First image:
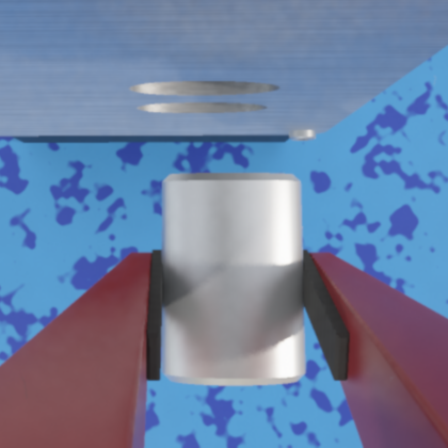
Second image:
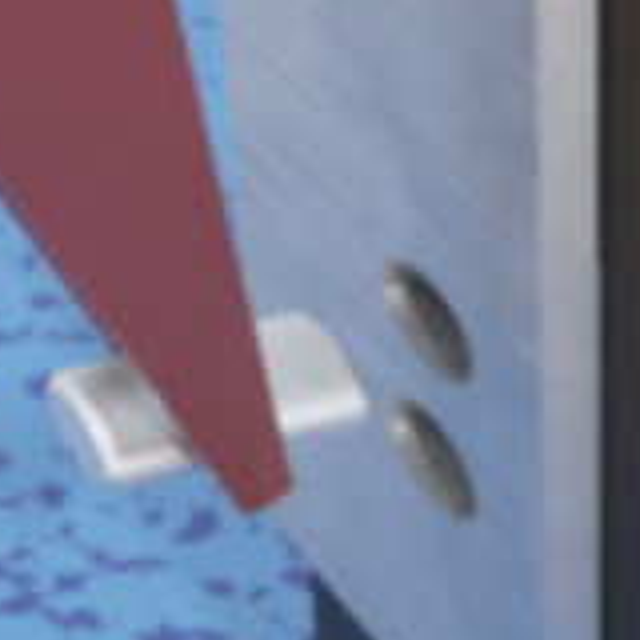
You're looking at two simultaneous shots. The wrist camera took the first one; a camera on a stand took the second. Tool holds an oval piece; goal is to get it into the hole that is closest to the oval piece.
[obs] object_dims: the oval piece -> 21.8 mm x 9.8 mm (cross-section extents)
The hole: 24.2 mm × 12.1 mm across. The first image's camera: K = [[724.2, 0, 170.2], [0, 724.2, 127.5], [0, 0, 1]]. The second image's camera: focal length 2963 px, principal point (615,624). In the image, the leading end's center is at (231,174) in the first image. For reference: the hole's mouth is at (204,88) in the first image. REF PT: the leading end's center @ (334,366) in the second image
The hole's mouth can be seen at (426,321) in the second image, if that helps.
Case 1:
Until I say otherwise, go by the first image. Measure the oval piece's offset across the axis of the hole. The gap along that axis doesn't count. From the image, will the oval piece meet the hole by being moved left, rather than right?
Yes

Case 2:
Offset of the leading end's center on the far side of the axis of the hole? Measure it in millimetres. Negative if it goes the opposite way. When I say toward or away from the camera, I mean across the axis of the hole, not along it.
0.4

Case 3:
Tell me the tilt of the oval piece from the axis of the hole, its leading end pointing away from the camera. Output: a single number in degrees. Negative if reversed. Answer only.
0.0
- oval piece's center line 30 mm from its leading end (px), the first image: (233,372)
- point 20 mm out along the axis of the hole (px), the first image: (204,214)
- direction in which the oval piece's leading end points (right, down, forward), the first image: [0.00, -0.99, 0.14]
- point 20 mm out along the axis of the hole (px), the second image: (269,362)
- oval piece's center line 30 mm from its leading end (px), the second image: (86,432)
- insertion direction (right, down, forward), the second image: [0.87, -0.28, 0.40]
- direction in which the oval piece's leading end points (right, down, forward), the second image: [0.87, -0.28, 0.40]
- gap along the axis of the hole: 13.7 mm
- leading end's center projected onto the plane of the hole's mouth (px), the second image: (442,338)
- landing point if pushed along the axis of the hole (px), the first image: (230,88)
